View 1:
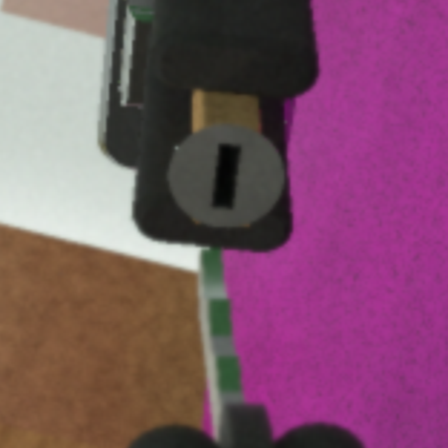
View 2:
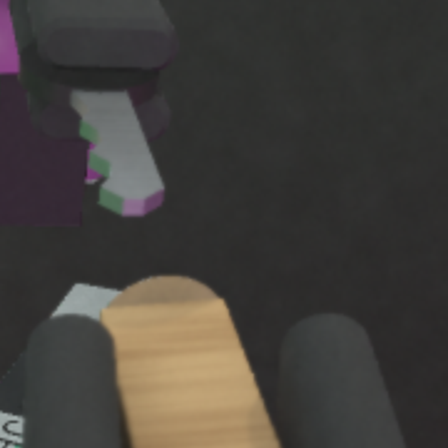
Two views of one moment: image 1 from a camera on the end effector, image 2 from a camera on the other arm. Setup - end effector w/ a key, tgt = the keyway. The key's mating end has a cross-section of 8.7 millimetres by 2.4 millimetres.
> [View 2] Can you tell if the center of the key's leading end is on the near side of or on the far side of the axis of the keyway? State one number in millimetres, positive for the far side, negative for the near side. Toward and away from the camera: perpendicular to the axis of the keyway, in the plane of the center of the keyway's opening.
-2.2

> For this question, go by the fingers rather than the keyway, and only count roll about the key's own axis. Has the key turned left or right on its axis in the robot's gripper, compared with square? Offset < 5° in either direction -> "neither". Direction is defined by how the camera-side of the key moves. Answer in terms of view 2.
neither

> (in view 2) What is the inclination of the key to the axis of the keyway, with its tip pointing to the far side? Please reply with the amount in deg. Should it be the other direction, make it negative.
-4

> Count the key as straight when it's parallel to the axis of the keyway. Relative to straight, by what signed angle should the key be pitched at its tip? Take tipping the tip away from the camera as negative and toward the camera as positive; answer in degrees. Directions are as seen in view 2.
-4°
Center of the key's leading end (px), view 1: (208, 264)
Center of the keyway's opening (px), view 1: (226, 176)
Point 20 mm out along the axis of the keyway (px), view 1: (230, 257)
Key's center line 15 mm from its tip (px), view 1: (219, 342)
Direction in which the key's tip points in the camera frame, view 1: [-0.02, -0.35, 0.94]
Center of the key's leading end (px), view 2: (133, 207)
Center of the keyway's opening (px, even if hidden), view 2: (161, 331)
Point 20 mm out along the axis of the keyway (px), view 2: (131, 229)
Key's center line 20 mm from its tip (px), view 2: (110, 137)
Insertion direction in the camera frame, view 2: [0.13, 0.38, -0.92]
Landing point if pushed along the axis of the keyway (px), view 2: (166, 313)
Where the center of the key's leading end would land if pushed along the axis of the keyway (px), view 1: (207, 177)

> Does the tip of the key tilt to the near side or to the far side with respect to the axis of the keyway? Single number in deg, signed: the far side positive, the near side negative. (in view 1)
-1
